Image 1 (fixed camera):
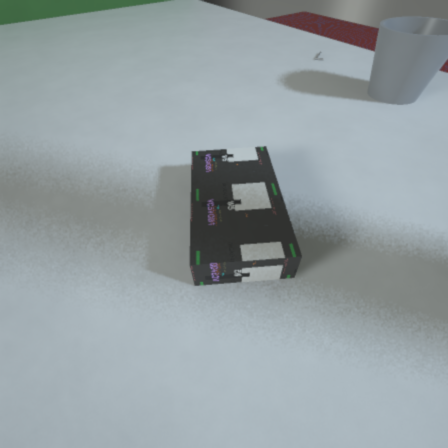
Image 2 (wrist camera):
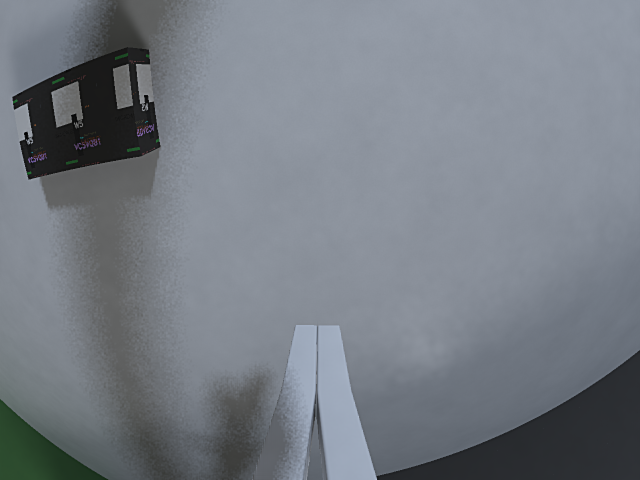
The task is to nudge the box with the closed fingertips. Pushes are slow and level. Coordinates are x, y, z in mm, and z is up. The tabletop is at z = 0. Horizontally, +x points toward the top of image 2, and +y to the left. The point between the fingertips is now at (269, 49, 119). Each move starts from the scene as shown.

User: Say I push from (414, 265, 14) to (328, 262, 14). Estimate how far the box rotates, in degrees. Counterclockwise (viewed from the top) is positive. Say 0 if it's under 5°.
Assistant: 35

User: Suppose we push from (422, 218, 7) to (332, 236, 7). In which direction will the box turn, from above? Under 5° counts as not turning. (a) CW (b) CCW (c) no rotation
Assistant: b

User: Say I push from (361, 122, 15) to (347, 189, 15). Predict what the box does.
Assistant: It slides along with almost no turn.

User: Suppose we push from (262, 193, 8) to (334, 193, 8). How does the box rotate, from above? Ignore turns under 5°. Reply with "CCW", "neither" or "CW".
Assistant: CCW

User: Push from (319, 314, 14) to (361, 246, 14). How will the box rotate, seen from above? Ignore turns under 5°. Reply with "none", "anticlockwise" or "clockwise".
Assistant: clockwise

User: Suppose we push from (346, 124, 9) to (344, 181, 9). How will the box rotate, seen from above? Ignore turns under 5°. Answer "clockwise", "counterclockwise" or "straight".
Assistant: straight

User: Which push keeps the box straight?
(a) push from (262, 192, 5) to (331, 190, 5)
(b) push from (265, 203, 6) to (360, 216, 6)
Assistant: (b)

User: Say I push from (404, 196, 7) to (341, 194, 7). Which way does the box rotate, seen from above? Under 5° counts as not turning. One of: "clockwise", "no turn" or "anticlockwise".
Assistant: clockwise

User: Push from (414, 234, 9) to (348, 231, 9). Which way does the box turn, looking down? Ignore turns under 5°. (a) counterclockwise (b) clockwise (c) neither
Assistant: a

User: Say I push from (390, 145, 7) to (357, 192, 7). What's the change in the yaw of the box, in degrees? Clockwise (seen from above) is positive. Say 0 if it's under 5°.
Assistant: 16

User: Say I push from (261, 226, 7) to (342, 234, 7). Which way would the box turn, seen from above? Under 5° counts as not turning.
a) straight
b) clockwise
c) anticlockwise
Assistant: b

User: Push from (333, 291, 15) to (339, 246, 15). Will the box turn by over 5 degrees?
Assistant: No
